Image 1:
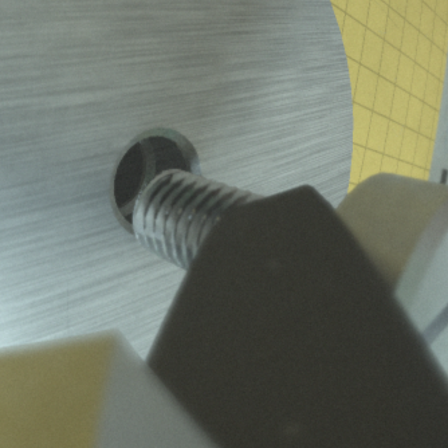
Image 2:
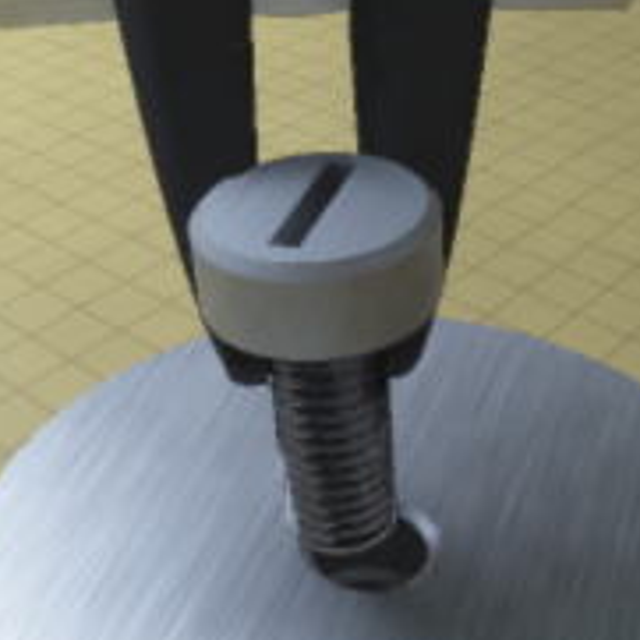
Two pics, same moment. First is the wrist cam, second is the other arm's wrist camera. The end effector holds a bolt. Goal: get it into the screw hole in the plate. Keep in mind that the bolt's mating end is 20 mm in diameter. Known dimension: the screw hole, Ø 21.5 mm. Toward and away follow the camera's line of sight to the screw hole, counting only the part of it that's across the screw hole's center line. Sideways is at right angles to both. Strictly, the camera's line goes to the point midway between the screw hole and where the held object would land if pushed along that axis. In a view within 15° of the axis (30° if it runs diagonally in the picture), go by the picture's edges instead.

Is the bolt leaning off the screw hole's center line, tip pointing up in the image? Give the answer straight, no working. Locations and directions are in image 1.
Yes
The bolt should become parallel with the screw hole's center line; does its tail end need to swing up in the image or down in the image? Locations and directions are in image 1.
Up
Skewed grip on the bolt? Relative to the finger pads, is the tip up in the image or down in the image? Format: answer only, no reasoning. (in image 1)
Up
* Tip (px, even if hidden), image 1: (167,210)
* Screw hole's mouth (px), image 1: (158,184)
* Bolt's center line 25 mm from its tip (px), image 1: (251,245)
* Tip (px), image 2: (342,519)
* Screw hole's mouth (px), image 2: (369,543)
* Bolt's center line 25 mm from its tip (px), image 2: (332,410)
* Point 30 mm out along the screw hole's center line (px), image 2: (372,411)
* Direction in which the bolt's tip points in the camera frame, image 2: [0.04, 0.76, 0.65]
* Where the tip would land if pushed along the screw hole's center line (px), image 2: (342,533)
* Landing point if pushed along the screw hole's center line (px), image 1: (157,207)
